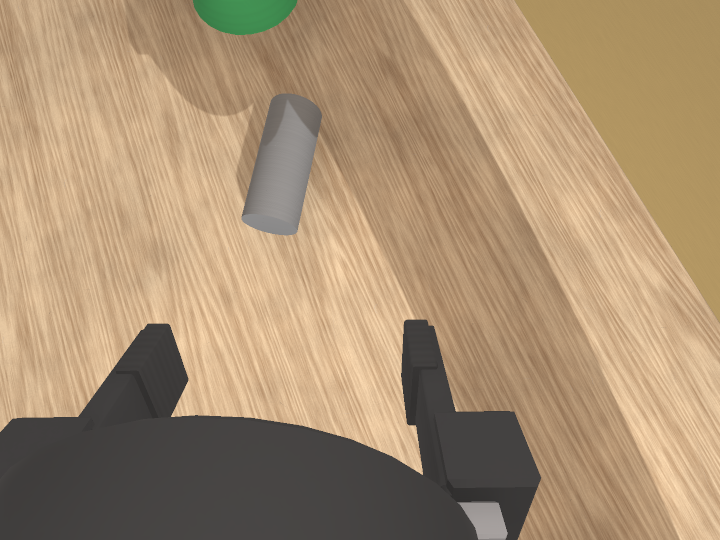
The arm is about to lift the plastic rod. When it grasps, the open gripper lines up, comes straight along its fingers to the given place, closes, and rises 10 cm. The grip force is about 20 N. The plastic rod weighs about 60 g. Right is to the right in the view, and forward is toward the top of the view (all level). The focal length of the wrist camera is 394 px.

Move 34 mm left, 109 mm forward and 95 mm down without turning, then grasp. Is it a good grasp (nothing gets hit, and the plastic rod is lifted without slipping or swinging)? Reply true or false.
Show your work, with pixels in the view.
Open fingertips: [216, 168] and [325, 166]
Their height above the table: 25 mm
Way in: clear.
The fingers overlap it by 21 mm from their tips.
Width at the pads: 33 mm
Once gripped, the pads press on it about 15° from head-on.
Weight: about 60 g
Center of mass: [283, 166]
The pads can hold that.
Answer: true

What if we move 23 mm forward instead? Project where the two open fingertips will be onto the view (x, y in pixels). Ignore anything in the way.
[188, 276] and [400, 272]

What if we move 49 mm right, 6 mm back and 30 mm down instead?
[351, 372] and [530, 369]
